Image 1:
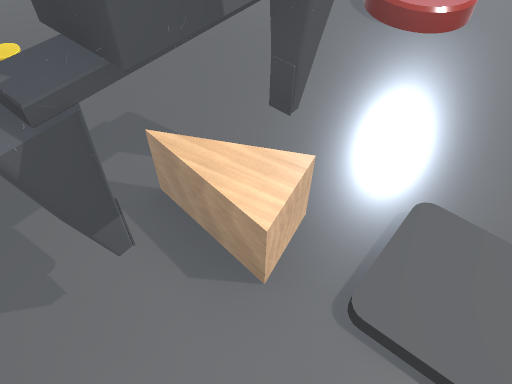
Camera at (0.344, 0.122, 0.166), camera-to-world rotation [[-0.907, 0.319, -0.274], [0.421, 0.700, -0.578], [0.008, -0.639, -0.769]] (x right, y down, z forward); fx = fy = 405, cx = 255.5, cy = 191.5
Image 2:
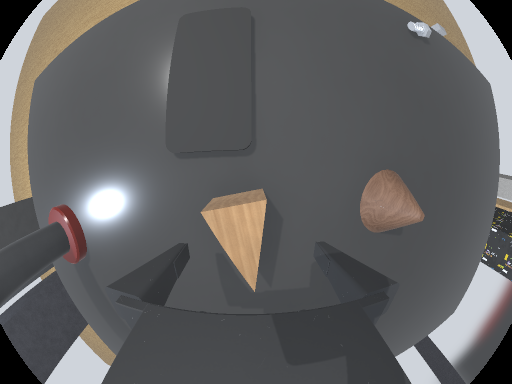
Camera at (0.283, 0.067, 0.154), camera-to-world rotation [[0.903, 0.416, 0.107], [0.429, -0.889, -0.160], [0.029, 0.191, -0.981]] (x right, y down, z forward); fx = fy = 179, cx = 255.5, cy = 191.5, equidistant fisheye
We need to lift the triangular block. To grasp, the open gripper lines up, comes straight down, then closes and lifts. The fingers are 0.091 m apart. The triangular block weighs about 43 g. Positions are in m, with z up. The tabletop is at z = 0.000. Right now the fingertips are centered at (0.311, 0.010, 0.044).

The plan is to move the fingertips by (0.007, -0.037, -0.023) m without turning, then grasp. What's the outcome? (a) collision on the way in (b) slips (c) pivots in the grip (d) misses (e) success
e

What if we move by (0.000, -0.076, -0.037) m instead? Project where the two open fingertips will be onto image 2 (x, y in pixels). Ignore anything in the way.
(181, 285) and (264, 289)

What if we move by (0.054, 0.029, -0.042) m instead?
(268, 225) and (355, 221)
